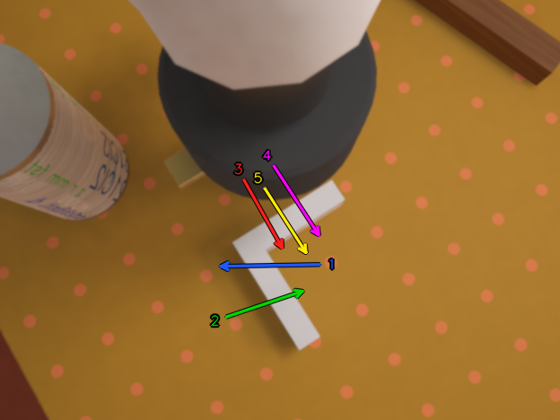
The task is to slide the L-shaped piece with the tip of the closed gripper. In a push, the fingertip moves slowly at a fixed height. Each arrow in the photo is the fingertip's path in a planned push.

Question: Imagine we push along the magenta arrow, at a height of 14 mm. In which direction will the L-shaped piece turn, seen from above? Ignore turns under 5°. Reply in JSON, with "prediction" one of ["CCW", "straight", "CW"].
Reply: {"prediction": "CW"}
